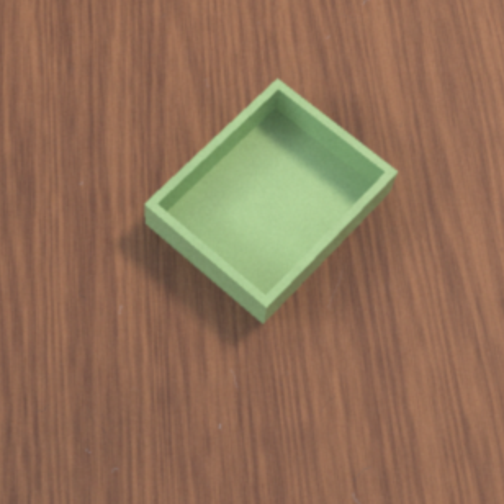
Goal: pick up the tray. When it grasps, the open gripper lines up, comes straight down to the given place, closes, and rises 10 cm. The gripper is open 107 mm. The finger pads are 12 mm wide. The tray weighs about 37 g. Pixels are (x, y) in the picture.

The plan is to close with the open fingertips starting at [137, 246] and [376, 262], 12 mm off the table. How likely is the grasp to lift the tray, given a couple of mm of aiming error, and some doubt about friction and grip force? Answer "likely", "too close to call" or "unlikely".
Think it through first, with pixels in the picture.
Way in: clear.
The fingers overlap it by 9 mm from their tips.
They meet a corner or a slope.
That's too steep for friction to hold.
Answer: unlikely
